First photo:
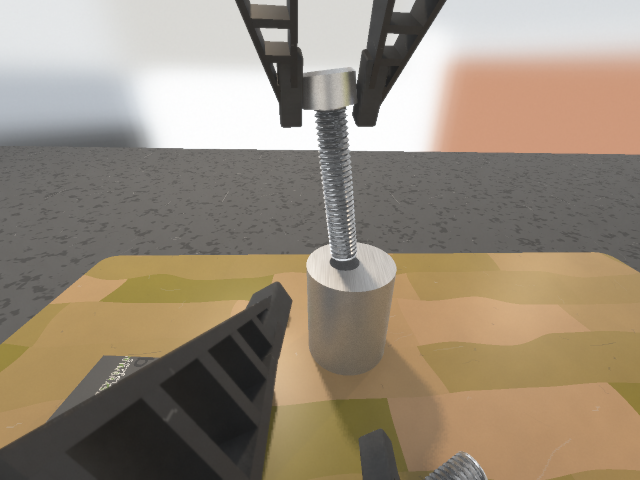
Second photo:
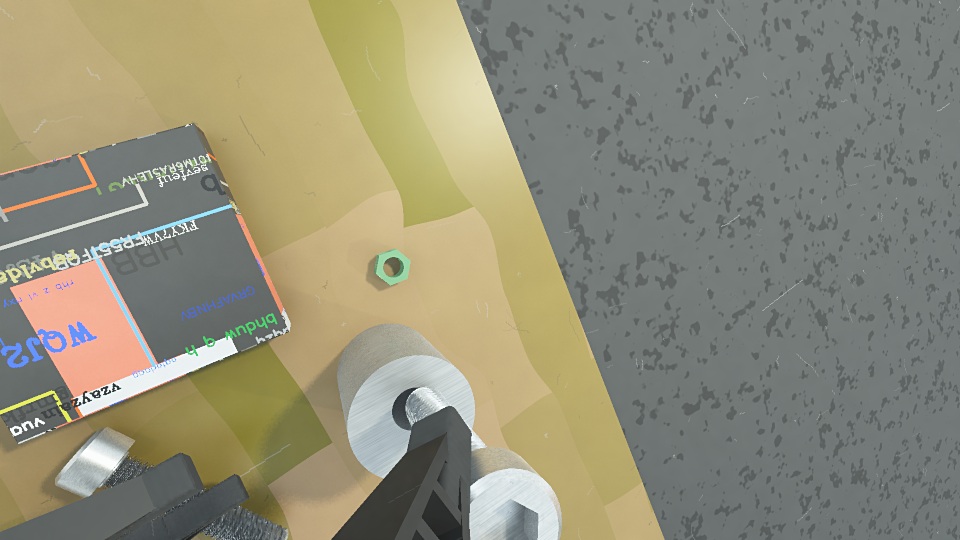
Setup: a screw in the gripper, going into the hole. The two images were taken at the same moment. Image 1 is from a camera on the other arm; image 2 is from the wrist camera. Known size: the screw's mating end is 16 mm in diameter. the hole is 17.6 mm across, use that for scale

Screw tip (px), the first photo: [344, 254]
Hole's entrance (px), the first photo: [344, 262]
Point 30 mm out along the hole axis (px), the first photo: [346, 214]
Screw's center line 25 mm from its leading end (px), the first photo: [340, 216]
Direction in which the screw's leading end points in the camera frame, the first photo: [0.11, 0.86, 0.50]
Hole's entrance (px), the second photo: [414, 409]
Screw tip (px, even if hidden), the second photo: [424, 405]
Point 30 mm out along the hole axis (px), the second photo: [433, 442]
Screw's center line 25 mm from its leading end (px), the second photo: [437, 425]
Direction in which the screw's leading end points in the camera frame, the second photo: [-0.29, 0.01, 0.96]
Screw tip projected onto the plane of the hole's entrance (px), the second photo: [423, 403]
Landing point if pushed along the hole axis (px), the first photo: [343, 258]
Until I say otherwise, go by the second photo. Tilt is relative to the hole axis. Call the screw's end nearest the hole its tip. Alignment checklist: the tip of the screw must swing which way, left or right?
left
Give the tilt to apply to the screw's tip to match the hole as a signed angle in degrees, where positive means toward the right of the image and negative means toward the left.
-4°
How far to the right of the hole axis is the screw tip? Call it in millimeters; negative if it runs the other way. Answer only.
4
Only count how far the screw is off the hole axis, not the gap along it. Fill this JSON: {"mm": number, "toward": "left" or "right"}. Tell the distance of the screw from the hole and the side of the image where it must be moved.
{"mm": 4, "toward": "left"}
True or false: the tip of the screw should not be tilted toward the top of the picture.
False
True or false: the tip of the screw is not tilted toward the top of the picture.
True
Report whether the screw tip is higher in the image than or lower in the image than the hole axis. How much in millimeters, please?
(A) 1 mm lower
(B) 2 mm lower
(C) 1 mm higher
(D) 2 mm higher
D
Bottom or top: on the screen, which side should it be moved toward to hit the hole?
bottom
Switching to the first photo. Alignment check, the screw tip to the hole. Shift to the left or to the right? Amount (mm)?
1 mm right
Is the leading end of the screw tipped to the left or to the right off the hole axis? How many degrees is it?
7° right
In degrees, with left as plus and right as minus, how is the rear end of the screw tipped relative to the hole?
+7°
